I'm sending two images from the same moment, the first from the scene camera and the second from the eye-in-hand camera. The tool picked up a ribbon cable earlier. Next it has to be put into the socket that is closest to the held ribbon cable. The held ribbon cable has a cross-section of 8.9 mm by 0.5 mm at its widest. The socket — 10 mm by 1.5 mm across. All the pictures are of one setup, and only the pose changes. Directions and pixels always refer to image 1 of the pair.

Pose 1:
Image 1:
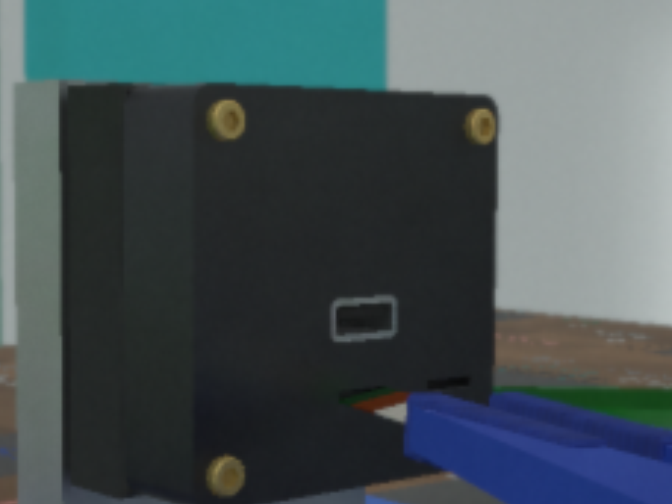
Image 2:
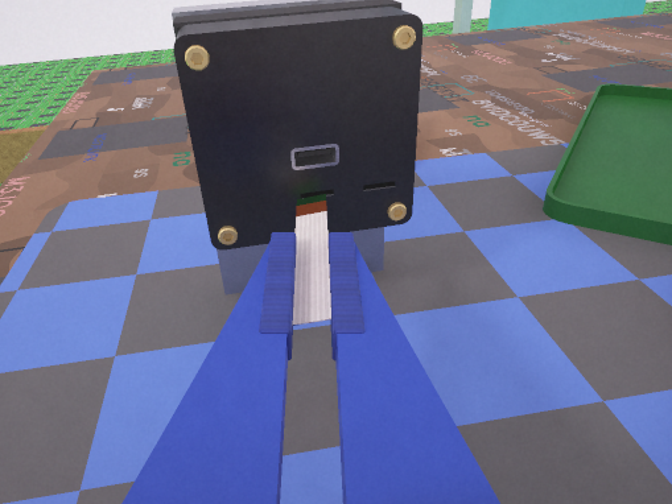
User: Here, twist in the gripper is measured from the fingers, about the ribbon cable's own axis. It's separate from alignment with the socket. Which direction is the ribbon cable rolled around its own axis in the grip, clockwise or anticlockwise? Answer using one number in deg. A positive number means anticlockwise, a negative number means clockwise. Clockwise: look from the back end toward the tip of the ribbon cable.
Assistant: 13
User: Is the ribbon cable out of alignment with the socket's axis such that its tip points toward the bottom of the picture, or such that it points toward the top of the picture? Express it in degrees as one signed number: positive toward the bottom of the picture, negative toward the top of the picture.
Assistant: -4
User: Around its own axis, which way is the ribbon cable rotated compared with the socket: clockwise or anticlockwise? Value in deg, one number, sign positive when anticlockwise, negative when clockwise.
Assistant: 10

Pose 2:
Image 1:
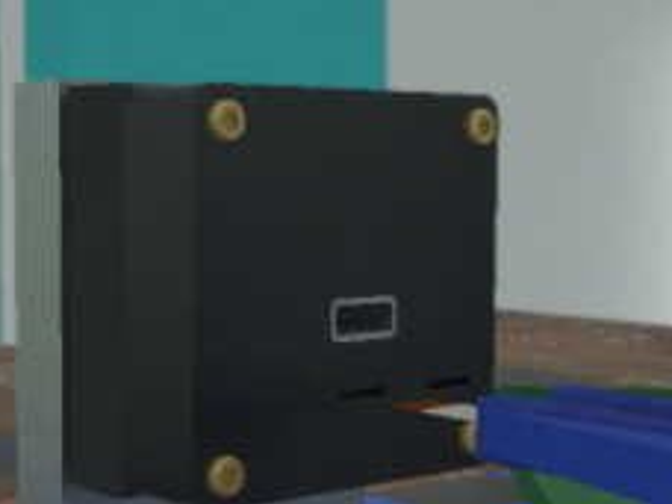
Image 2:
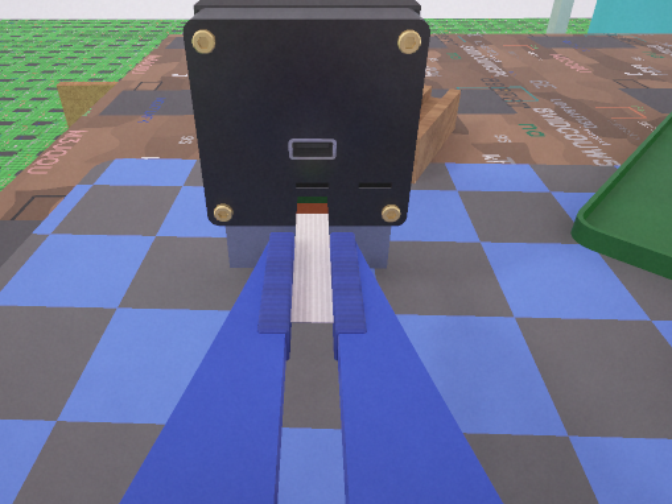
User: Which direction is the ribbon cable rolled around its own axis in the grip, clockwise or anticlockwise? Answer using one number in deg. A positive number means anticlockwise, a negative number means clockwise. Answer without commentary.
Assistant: 0
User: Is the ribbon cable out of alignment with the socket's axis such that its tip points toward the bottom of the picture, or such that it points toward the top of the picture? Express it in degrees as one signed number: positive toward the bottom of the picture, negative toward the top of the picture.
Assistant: 0
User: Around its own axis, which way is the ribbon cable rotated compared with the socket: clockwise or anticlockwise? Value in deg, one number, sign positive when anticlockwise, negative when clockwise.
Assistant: 0

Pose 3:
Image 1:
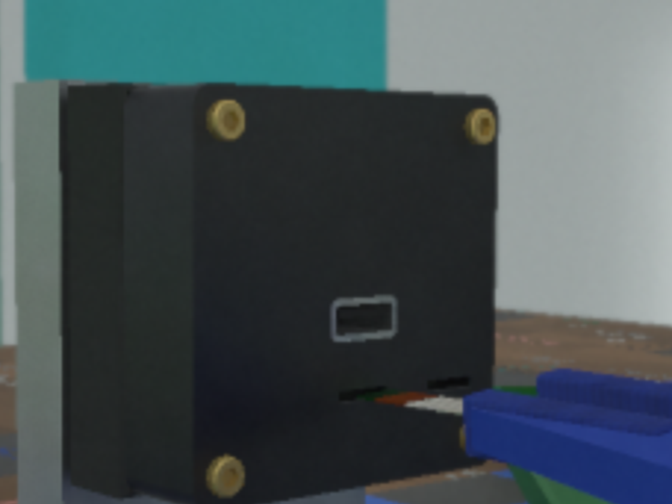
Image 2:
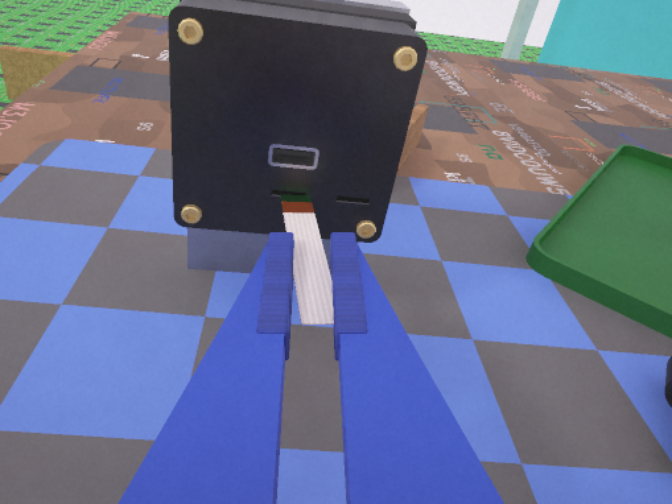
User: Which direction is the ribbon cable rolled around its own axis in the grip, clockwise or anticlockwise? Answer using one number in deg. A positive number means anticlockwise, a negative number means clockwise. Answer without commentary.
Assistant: -7
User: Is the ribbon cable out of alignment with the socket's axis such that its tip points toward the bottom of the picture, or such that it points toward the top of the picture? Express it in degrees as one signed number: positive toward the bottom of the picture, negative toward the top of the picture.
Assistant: 1
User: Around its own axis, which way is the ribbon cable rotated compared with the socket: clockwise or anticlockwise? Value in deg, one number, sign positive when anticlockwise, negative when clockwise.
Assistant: 1
